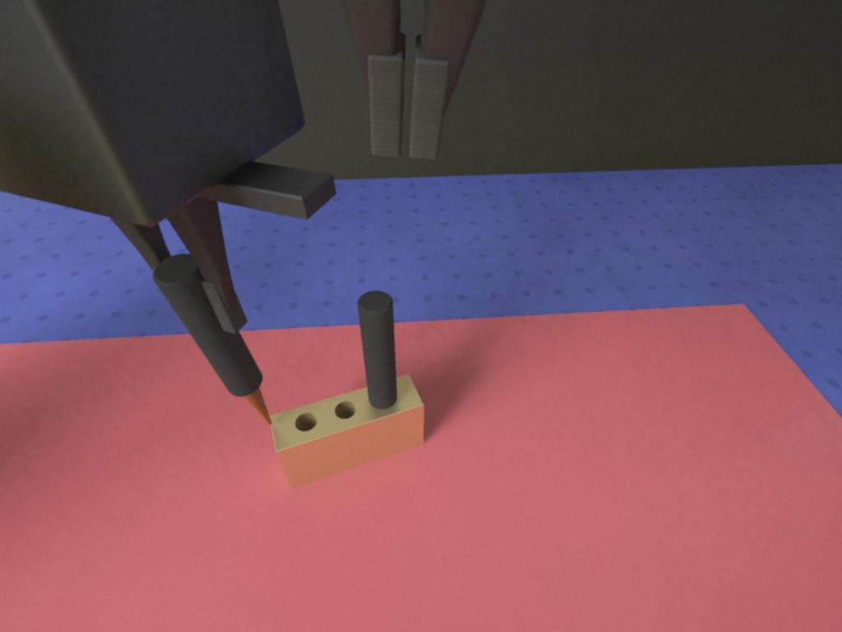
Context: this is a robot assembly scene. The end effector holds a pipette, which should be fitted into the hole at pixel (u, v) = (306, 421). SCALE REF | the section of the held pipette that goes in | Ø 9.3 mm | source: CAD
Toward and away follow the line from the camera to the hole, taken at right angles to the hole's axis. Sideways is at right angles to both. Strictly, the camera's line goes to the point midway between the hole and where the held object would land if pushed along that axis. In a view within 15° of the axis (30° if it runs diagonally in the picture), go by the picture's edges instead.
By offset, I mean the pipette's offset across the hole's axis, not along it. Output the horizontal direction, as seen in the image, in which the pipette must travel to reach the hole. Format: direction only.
right
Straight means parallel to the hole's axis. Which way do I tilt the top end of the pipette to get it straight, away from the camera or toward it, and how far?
Away from the camera, 5 degrees
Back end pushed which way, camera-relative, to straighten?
Away from the camera.
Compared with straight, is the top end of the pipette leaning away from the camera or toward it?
Toward
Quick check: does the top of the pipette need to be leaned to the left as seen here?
No.
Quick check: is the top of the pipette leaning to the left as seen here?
Yes.
